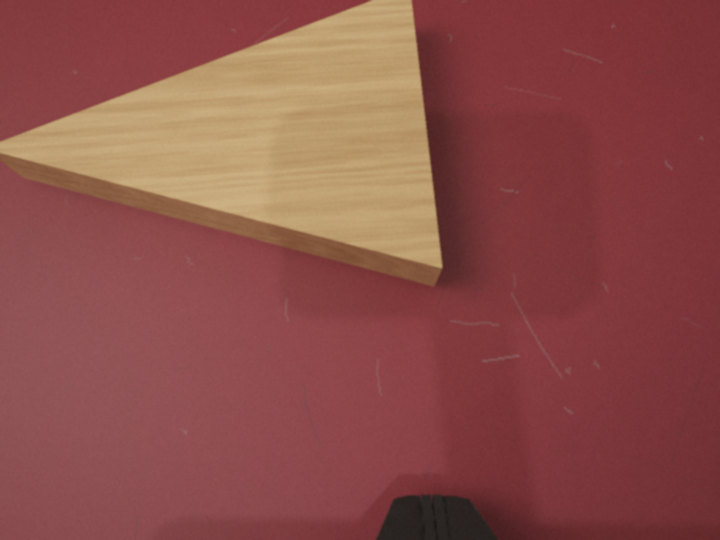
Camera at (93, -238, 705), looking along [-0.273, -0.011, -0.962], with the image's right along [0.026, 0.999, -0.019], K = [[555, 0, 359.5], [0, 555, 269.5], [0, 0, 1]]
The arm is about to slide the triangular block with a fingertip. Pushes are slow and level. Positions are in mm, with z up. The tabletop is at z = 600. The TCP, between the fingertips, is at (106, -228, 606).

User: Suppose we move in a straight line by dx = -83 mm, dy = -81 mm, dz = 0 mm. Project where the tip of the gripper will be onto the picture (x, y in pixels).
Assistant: (19, 87)

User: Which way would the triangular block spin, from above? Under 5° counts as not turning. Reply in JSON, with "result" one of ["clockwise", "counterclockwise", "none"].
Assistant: {"result": "clockwise"}
